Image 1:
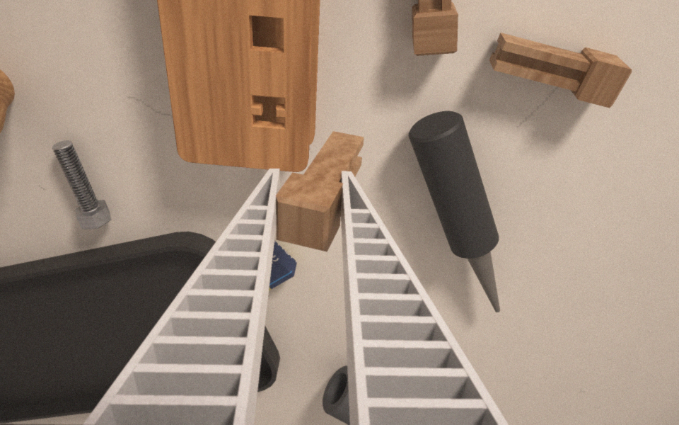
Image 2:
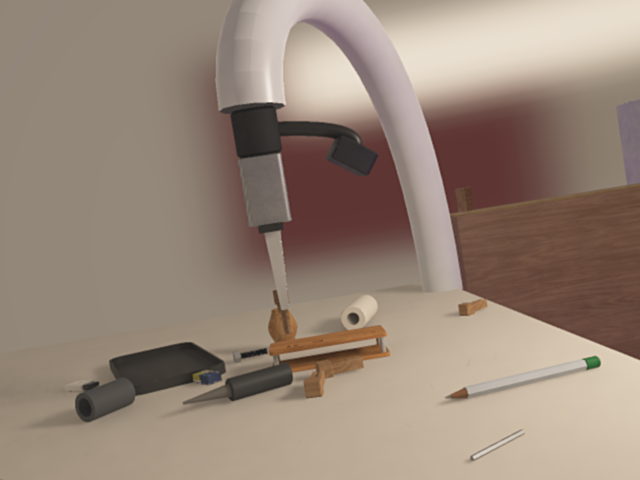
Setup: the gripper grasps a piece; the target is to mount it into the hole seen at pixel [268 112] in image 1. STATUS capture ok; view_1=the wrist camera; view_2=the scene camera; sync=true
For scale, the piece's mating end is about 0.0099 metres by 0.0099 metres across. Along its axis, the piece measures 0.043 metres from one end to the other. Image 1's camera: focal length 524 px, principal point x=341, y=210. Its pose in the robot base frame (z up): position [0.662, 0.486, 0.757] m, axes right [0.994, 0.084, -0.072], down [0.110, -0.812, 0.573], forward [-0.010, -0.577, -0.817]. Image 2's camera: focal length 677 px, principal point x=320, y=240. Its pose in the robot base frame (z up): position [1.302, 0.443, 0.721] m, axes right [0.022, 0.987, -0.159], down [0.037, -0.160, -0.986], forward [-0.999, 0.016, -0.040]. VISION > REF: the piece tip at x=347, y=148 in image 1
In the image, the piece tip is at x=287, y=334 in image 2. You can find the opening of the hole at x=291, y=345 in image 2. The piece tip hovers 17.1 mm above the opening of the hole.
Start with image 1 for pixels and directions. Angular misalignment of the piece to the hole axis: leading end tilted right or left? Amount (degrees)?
12° right

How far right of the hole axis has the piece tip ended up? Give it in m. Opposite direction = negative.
0.0278

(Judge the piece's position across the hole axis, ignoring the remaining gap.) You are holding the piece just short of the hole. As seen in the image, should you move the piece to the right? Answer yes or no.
No
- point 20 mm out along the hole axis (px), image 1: x=256, y=139
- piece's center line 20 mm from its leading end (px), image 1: x=328, y=180
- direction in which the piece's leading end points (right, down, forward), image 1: [0.28, -0.55, 0.79]
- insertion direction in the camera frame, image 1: [0.07, -0.57, 0.82]
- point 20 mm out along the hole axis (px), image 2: x=288, y=326
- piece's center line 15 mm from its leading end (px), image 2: x=284, y=318
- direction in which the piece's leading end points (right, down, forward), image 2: [0.17, 0.97, -0.17]
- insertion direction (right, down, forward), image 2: [0.16, 0.99, 0.04]
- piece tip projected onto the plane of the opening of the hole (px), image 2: x=290, y=351
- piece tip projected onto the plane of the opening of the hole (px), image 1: x=350, y=124

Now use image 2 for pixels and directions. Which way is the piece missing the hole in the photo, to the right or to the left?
It's missing it to the left.
